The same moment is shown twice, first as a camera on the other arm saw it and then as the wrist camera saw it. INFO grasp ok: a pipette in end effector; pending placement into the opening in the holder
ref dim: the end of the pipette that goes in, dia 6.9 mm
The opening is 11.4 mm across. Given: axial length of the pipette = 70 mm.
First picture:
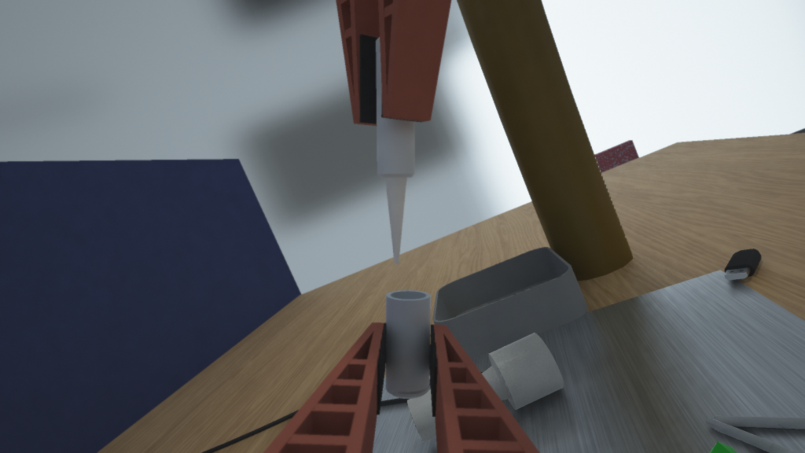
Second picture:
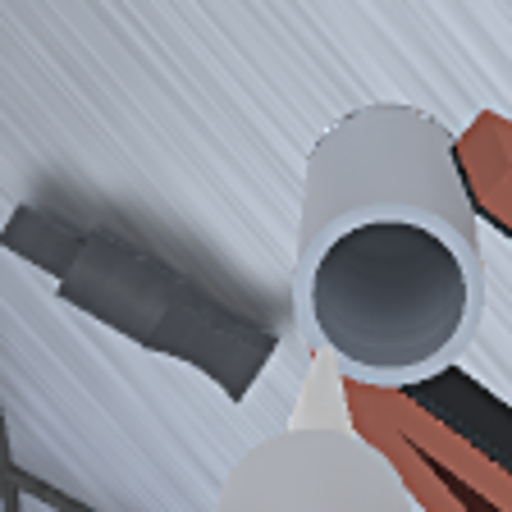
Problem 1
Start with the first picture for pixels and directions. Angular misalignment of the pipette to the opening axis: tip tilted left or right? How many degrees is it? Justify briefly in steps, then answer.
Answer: Tip at (396, 263)
30 mm back along its center line: (395, 169)
If it were straight, that would be at (397, 169)
The difference has a component of 1.3 px left
At about 3.18 px/mm, that's 1.3 / 3.18 = 0.4 mm
Its tail end leans asin(0.4 / 30) = 1° that way, so its tip points right
=> Right, 1°

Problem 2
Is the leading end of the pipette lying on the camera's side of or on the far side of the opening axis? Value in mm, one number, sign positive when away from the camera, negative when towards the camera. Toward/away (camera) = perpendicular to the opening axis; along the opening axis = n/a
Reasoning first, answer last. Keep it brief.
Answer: The first picture: tip at (396, 263), opening at (408, 295)
The second picture: tip at (325, 355), opening at (388, 295)
Let g be the gap along the axis, d the offset away from the first picture's camera, and s the offset to the right in the first picture
s ≈ -3.9 mm
In the first picture it looks 9.8 mm out along the axis: 0.97 g + 0.23 d = 9.8
In the second picture it looks -4.5 mm across the axis (right is positive): -0.77 d + 0.64 s = -4.5
Solving: g = 9.5 mm, d = 2.6 mm
=> 2.6

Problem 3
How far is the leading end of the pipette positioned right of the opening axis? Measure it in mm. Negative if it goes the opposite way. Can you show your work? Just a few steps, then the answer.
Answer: Tip at (396, 263), opening at (408, 295)
Gap along the axis ≈ 9.5 mm
Pushed straight in, it lands at (396, 293)
Its miss has a component of 12.1 px left
Scale that way ≈ 3.13 px/mm
Offset = 12.1 / 3.13 = 3.9 mm
=> -3.9
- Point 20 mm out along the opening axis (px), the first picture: (409, 232)
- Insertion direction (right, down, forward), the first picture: [-0.01, 1.00, 0.09]
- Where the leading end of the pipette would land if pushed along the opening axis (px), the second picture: (327, 312)
